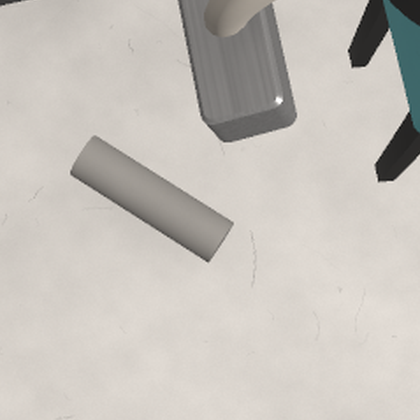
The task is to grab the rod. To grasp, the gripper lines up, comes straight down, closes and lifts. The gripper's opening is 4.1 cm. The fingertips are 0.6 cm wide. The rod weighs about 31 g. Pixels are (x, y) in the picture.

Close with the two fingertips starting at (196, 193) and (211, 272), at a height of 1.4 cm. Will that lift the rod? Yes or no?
No
